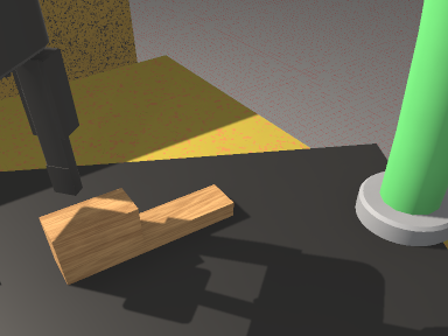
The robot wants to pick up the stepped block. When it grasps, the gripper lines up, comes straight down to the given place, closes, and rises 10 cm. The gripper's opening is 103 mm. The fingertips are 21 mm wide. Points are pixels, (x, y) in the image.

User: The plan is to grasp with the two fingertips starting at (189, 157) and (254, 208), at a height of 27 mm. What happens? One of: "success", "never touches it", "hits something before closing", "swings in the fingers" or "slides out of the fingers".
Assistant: never touches it
